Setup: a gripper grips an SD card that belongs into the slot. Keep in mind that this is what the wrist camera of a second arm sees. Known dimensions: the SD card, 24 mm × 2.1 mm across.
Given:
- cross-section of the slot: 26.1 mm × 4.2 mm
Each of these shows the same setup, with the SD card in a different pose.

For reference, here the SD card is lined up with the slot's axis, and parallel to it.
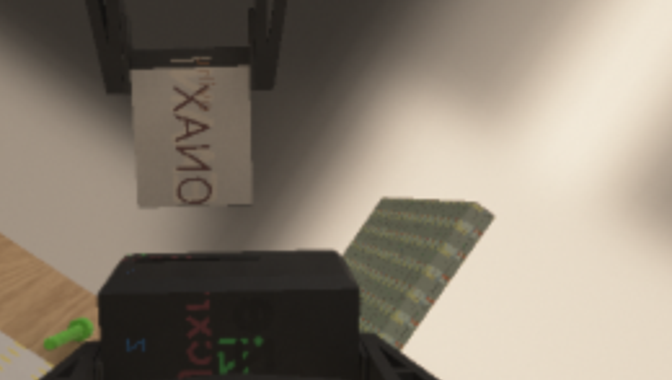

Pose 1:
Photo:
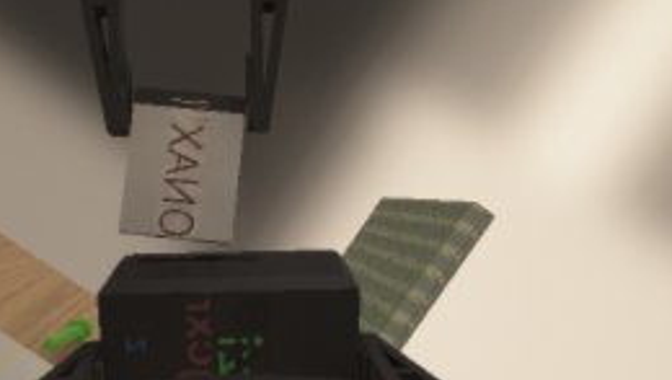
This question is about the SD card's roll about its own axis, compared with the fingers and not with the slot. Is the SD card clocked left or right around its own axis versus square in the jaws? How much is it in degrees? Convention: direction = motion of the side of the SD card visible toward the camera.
right, 1°

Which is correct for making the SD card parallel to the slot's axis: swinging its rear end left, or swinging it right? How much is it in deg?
left, 9°

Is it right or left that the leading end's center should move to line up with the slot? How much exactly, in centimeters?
right, 0.46 cm

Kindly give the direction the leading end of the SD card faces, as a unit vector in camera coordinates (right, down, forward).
[-0.11, 0.99, -0.11]

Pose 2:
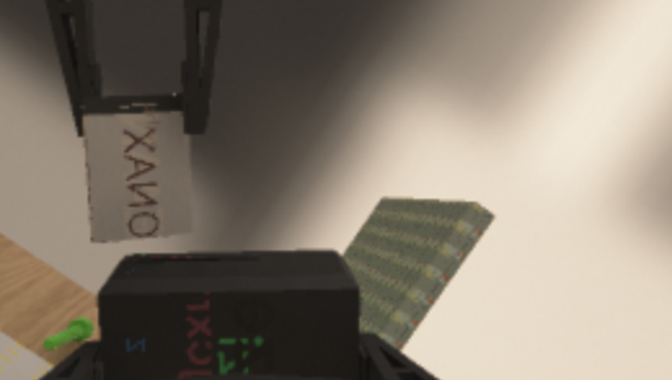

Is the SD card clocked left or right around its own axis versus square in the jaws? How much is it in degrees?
right, 25°

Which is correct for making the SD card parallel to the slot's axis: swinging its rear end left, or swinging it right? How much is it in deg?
0°

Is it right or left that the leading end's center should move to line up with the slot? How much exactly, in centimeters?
right, 1.18 cm

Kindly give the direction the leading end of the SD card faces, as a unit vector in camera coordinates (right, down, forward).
[0.03, 0.97, 0.24]

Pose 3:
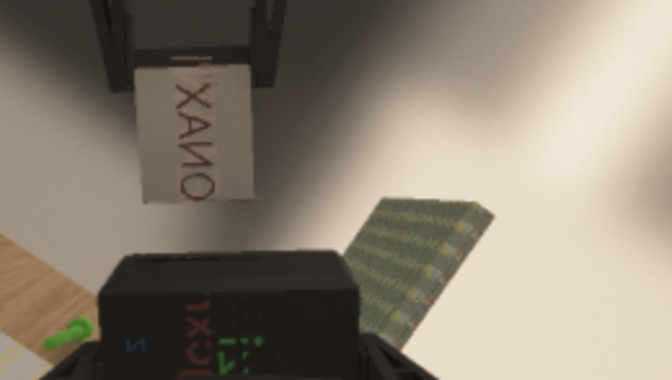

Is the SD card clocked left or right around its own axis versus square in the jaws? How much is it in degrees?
0°

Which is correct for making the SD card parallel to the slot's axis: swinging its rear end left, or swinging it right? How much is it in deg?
right, 1°

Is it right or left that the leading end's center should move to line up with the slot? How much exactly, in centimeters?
left, 0.08 cm

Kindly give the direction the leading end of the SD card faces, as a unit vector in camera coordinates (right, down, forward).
[0.04, 0.96, 0.27]

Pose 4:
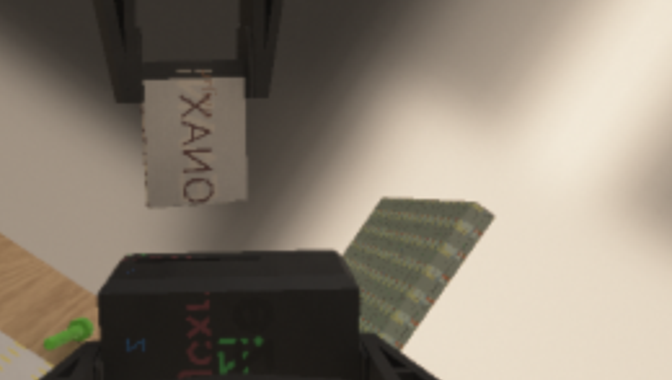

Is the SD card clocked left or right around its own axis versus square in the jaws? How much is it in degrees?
right, 3°

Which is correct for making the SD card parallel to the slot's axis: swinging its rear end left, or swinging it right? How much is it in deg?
0°

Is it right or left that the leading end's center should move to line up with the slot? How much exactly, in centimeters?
left, 0.05 cm

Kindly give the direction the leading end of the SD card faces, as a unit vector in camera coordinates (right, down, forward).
[0.03, 0.97, 0.24]

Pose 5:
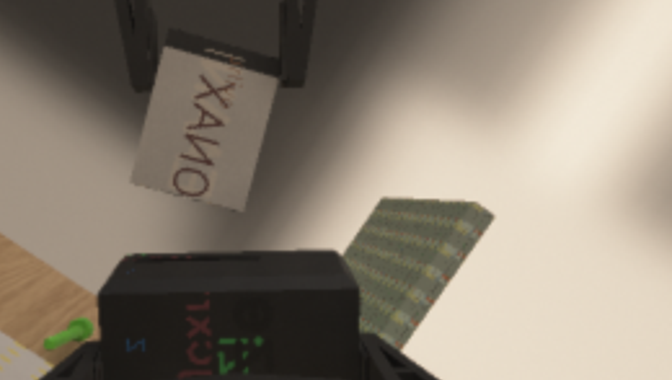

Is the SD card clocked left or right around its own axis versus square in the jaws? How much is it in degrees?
right, 7°

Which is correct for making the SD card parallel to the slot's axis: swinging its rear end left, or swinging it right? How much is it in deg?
left, 17°

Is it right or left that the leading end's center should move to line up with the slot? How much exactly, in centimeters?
right, 0.17 cm

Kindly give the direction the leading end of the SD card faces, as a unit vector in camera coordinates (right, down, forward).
[-0.25, 0.96, 0.08]

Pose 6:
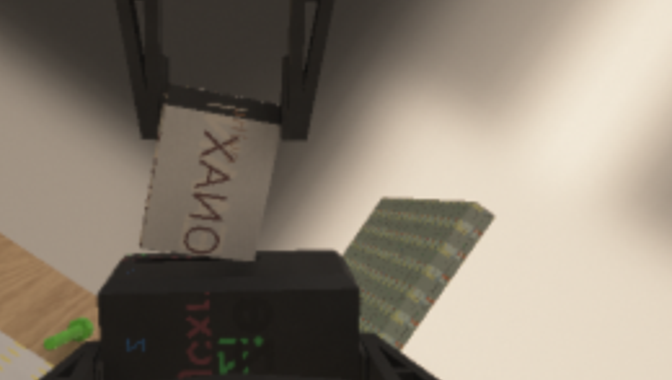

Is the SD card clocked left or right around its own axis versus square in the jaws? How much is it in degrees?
right, 21°

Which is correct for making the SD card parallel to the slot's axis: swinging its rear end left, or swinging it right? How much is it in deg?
left, 13°

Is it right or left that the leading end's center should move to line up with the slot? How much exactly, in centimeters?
0.00 cm

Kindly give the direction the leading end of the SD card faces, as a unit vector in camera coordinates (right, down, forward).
[-0.19, 0.95, 0.25]

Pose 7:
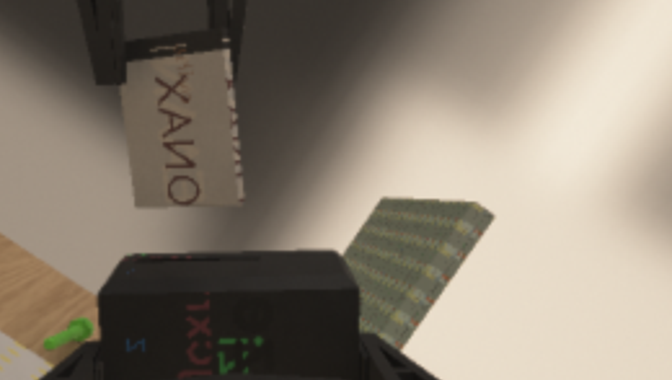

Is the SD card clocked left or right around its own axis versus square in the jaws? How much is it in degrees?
left, 29°

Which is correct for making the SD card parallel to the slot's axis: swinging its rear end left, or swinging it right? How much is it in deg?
right, 4°

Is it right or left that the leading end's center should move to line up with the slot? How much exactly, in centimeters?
right, 0.14 cm

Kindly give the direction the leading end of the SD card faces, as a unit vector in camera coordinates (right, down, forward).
[0.10, 0.97, 0.24]
